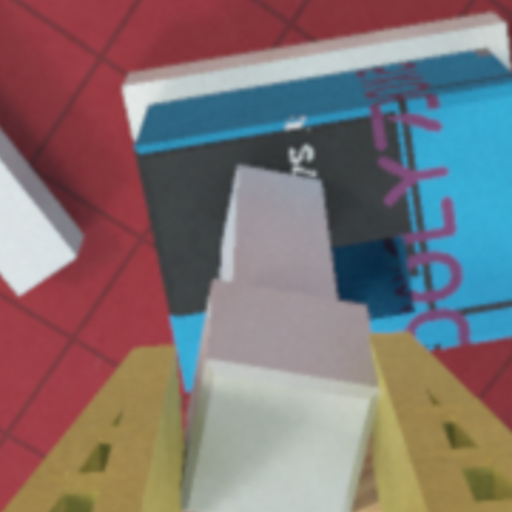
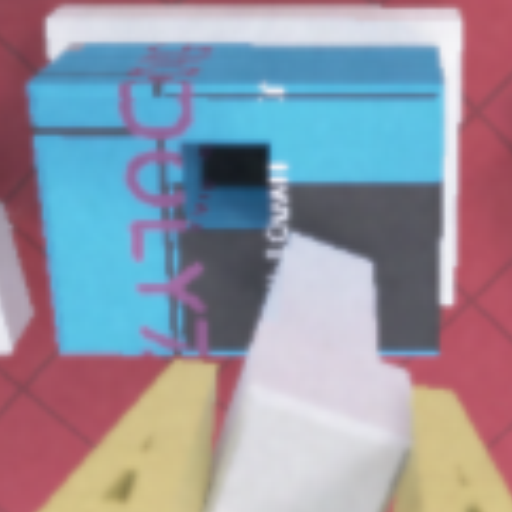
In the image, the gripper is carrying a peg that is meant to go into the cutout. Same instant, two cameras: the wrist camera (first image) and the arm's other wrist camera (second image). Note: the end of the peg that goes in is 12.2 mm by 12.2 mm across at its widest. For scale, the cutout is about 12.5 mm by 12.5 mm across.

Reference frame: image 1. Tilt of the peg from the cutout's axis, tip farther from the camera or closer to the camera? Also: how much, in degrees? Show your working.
If it were straight, the peg would be seen about 16° from end-on
It's seen about 19° from end-on
Its back end leans 19 - 16 = 3° farther from the camera, so its tip points closer to the camera
Answer: Closer, 3 deg
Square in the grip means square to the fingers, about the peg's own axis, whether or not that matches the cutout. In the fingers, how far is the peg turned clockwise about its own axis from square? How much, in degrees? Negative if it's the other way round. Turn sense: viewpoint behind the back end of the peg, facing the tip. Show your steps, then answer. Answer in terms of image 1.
Across its tip, its midline runs from [230, 204] to [312, 219]
Square in the fingers, that would run from [229, 214] to [313, 210]
So it's rolled about 14° clockwise
Answer: 14
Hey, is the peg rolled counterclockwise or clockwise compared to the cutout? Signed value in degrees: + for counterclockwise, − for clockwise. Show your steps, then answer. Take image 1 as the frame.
Across its tip, its midline runs from [230, 204] to [312, 219]
Matched to the cutout, that would run from [230, 219] to [312, 205]
So it's rolled about 21° clockwise
Answer: -21
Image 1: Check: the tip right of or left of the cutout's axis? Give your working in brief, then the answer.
Tip at [271, 212], cutout at [368, 281]
Gap along the axis ≈ 2.4 mm
Pushed straight in, it lands at [271, 207]
Its miss has a component of 83.6 px left
Scale that way ≈ 6.71 px/mm
Offset = 83.6 / 6.71 = 12.5 mm
Answer: Left
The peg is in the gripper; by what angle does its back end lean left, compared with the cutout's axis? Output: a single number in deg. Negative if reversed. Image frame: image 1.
1
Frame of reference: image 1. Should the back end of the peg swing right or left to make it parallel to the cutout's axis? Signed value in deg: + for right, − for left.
1
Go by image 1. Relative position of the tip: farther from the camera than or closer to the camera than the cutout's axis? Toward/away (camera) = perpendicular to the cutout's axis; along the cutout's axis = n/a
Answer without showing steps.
Closer
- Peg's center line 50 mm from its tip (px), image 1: [275, 358]
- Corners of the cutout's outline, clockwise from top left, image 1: [321, 249], [403, 235], [415, 312], [334, 326]
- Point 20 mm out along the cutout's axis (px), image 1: [380, 328]
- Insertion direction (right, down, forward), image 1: [-0.07, -0.34, 0.94]
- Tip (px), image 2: [317, 286]
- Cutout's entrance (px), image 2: [227, 186]
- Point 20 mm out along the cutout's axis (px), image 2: [212, 228]
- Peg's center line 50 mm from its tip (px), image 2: [309, 411]
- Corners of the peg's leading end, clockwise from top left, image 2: [291, 232], [371, 262], [342, 339], [263, 310]
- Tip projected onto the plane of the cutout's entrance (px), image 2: [317, 281]
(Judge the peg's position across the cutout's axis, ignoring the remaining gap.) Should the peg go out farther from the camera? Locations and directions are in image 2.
No
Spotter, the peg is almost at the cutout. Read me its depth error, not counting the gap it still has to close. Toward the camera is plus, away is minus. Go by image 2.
-10.5 mm
